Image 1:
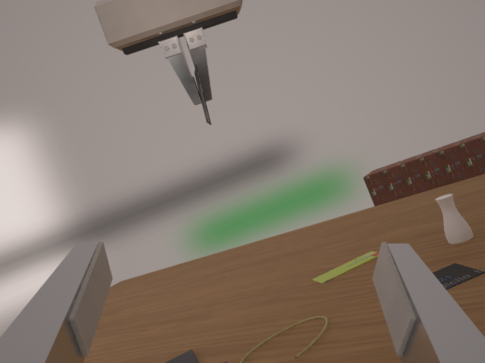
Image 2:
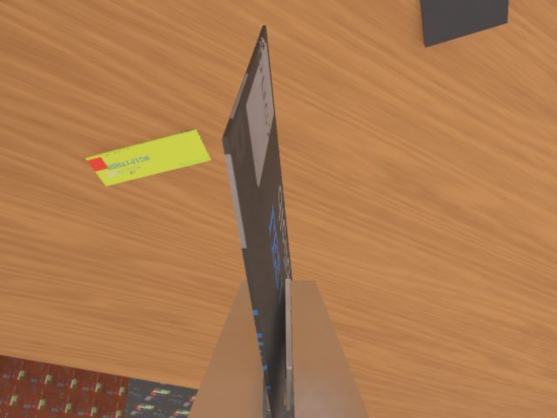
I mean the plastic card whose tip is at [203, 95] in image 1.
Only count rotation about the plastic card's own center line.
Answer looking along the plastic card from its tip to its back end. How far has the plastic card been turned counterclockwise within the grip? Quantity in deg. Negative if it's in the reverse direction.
-5

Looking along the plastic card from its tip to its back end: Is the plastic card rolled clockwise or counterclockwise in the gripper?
clockwise

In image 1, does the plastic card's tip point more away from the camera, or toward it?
toward

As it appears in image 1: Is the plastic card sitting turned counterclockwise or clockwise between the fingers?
clockwise
